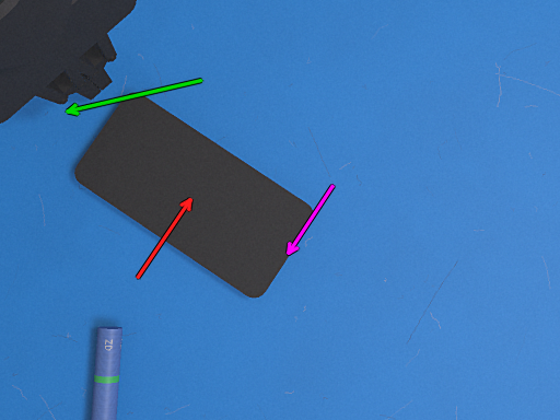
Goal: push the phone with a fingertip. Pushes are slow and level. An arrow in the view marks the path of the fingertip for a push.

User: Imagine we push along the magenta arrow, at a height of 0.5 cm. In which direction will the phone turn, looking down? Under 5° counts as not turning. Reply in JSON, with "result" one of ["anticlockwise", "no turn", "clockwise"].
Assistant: {"result": "clockwise"}
